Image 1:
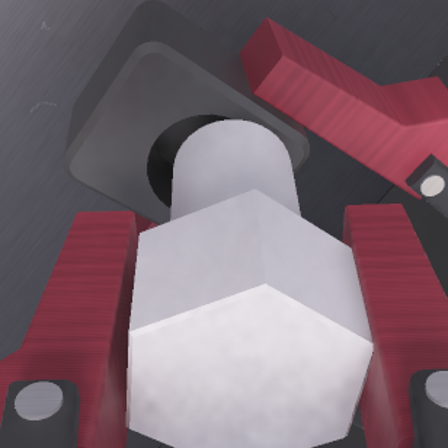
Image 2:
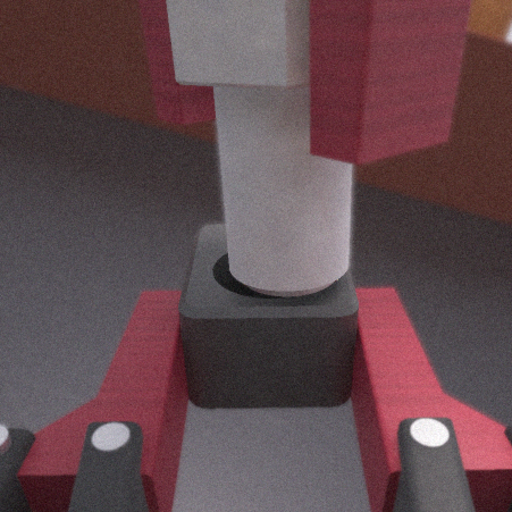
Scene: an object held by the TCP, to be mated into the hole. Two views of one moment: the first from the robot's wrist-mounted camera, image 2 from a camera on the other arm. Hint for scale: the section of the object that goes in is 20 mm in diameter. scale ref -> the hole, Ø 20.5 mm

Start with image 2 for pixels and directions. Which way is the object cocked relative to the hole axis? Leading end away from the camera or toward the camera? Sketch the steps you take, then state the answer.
If it were straight, the object would be seen about 62° from end-on
It's seen about 64° from end-on
Its rear end leans 64 - 62 = 2° away from the camera, so its leading end points toward the camera
So: Toward
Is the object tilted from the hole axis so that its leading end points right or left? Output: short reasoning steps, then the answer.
Leading end at x=289, y=274
30 mm back along its center line: x=283, y=82
If it were straight, that would be at x=291, y=83
The difference has a component of 7.3 px left
At about 7.12 px/mm, that's 7.3 / 7.12 = 1.0 mm
Its rear end leans asin(1.0 / 30) = 2° that way, so its leading end points right
So: Right
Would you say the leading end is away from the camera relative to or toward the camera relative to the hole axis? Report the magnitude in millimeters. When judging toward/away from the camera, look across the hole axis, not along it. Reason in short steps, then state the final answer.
Image 2: leading end at x=289, y=274, hole at x=271, y=268
Image 1: leading end at x=232, y=167, hole at x=207, y=169
Let g be the gap along the axis, d the offset away from image 2's camera, and s the offset to the right in image 2
s ≈ 3.0 mm
In image 2 it looks -1.0 mm out along the axis: 0.89 g + 0.46 d - 0.01 s = -1.0
In image 1 it looks 0.1 mm out along the axis: 0.51 g - 0.57 d - 0.64 s = 0.1
Solving: g = 0.5 mm, d = -3.1 mm
So: Toward, 3.1 mm
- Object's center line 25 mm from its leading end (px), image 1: x=238, y=256
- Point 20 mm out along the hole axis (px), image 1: x=214, y=237
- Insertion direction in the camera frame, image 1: [-0.10, -0.63, 0.77]
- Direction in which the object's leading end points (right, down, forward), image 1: [-0.05, -0.63, 0.77]
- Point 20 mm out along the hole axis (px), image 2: x=270, y=153
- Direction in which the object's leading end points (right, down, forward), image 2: [0.04, 0.84, 0.54]
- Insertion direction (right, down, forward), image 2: [0.01, 0.82, 0.57]
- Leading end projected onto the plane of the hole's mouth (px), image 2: x=289, y=277
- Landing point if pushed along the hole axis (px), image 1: x=232, y=165
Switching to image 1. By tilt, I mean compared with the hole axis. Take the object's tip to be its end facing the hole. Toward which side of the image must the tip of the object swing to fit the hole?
Left
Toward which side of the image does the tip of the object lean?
Right
